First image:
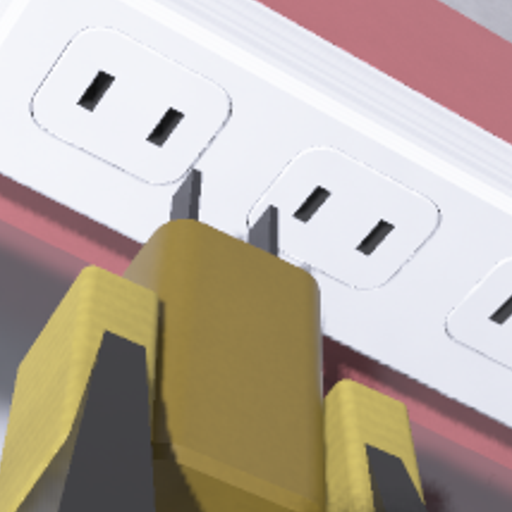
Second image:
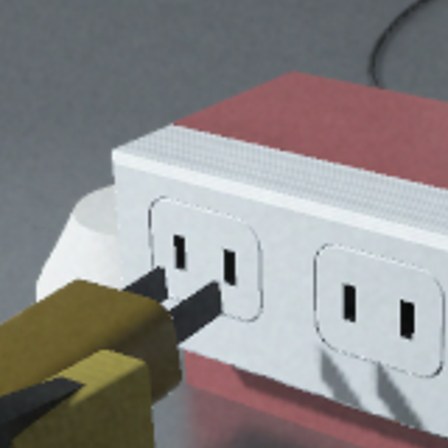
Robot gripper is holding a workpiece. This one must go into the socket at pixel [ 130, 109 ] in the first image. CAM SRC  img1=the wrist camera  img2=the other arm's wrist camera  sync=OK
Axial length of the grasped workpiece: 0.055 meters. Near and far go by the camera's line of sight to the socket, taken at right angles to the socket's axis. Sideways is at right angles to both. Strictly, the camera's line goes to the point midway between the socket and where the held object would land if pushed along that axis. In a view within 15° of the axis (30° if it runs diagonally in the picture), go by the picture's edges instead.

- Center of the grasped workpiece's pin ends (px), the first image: (225, 200)
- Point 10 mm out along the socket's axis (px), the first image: (125, 145)
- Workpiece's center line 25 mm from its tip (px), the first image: (217, 326)
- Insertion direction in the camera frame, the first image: [0.03, -0.49, 0.87]
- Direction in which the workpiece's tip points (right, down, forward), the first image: [0.06, -0.53, 0.84]
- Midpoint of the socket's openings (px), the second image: (204, 260)
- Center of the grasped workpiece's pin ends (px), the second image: (191, 288)
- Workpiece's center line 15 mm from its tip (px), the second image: (135, 326)
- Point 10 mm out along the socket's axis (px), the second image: (171, 278)
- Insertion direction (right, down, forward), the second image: [0.52, -0.33, 0.79]
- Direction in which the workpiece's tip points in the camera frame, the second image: [0.52, -0.38, 0.77]
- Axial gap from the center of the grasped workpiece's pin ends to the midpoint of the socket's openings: 21 mm
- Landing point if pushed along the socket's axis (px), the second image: (260, 247)
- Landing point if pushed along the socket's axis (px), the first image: (227, 121)
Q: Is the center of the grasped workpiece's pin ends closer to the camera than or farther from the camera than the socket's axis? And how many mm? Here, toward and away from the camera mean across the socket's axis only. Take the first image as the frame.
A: 1 mm farther
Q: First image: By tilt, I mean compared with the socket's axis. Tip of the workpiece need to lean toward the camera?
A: No
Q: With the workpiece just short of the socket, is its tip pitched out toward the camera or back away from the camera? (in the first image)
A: Out toward the camera
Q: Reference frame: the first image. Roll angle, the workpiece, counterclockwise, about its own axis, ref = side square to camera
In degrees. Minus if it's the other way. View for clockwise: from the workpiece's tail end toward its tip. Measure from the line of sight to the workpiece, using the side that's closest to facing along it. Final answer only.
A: -27.0
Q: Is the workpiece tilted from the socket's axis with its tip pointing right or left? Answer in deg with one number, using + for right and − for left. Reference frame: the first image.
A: +1.4
